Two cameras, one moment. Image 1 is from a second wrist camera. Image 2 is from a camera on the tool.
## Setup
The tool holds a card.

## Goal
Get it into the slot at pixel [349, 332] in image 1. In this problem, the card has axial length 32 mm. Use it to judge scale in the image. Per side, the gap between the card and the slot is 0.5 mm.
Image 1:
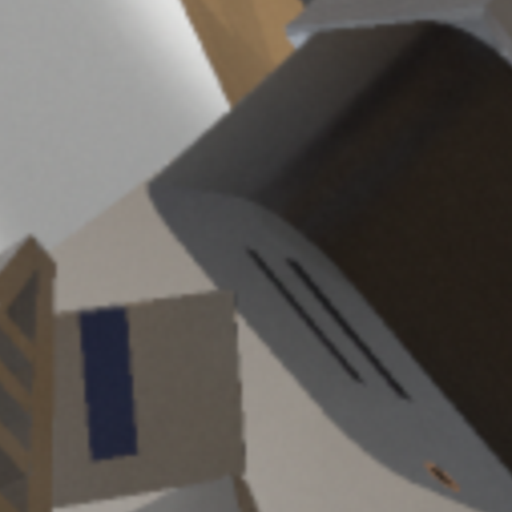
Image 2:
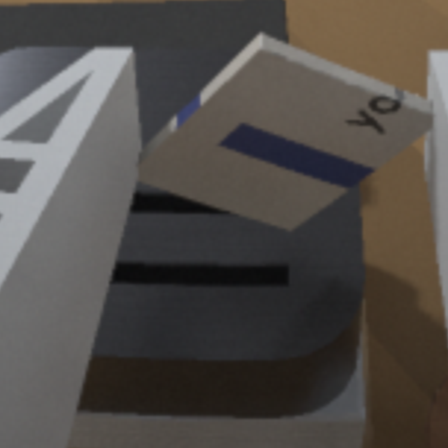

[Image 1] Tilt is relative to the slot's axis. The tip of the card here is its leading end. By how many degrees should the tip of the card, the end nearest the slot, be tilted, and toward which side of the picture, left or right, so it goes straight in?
31.1° to the left
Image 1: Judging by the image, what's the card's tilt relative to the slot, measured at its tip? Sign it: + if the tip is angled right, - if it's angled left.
31.1°
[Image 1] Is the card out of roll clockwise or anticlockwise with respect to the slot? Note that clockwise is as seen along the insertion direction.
clockwise
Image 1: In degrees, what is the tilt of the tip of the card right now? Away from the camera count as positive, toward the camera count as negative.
+15.5°
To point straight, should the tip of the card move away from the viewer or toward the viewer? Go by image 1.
toward
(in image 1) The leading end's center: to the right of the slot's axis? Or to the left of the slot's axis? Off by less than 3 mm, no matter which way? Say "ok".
left
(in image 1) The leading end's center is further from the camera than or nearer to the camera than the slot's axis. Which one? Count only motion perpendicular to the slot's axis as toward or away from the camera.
further
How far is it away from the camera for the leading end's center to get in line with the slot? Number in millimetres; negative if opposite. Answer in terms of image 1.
-3.3
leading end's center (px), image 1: [238, 382]
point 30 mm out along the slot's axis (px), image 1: [169, 503]
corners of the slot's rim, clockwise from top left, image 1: [284, 259], [296, 262], [411, 400], [398, 396]
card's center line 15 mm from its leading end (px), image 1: [119, 402]
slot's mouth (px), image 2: [196, 274]
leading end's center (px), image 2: [211, 199]
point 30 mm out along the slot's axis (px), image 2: [167, 173]
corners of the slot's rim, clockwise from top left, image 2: [108, 262], [288, 264], [288, 284], [106, 281]
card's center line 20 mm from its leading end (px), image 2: [295, 130]
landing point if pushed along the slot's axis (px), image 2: [220, 241]
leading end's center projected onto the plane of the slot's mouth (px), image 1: [315, 308]
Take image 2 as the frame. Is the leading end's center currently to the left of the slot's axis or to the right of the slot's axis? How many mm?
4.3 mm right
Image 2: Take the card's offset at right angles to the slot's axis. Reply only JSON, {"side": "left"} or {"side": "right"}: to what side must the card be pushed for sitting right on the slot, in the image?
{"side": "left"}
